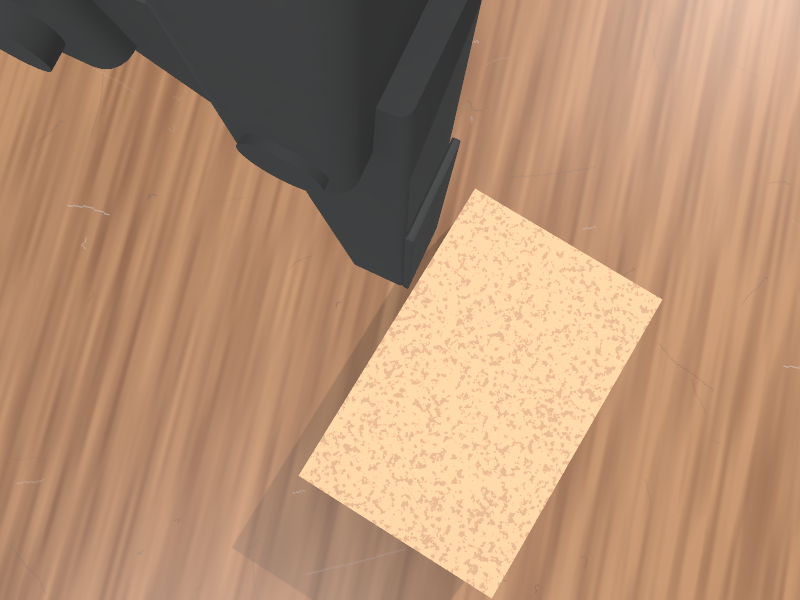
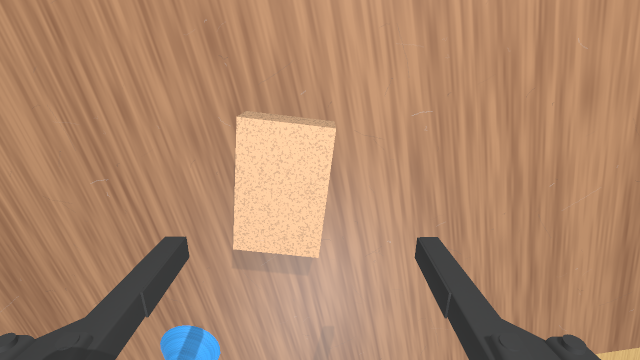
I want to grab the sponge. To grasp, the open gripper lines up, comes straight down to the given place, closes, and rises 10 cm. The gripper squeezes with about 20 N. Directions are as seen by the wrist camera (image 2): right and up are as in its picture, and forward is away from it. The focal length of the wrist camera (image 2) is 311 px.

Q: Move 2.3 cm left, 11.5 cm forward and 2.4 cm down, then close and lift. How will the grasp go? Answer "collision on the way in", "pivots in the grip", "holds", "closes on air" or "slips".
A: slips

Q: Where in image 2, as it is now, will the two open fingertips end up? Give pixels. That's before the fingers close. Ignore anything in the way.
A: (221, 245) and (340, 246)
